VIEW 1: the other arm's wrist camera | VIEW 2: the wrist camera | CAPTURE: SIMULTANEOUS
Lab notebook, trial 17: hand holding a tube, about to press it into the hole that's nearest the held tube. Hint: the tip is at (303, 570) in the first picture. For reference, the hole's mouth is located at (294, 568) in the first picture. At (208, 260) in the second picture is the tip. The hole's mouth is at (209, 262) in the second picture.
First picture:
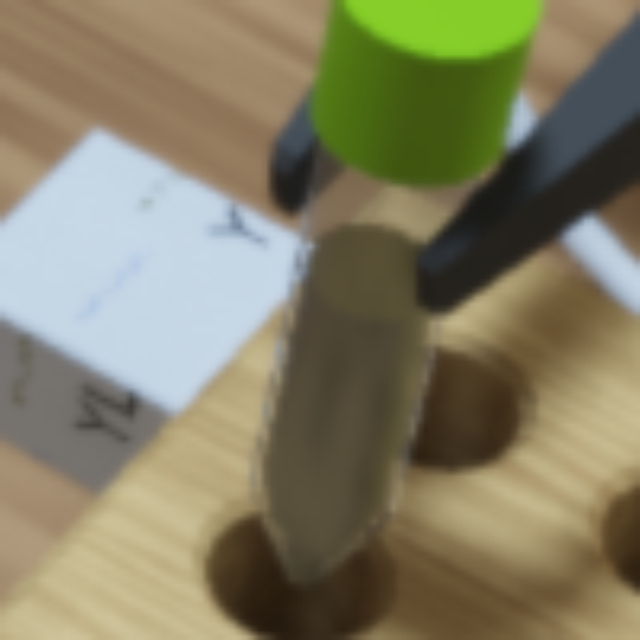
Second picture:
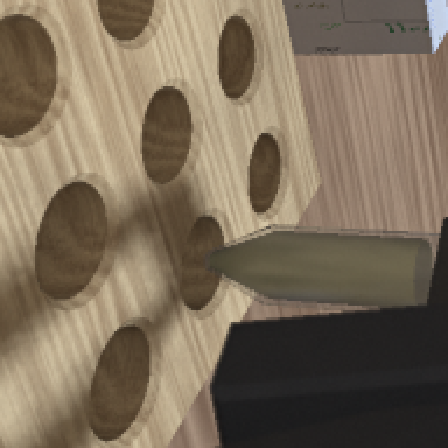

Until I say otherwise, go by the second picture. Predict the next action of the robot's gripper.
It's lined up and straight, so slide it straight in.
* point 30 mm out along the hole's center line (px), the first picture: (345, 350)
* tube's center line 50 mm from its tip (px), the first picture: (391, 189)
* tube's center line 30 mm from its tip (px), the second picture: (366, 270)
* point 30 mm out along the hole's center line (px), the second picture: (366, 273)
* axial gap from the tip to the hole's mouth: 0.1 mm
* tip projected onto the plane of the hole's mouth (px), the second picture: (207, 260)
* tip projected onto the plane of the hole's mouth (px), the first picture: (302, 571)

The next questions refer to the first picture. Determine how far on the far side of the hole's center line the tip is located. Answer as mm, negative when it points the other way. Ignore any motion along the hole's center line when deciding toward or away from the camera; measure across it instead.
-0.1

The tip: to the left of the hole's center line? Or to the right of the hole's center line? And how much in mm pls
right, 0.8 mm
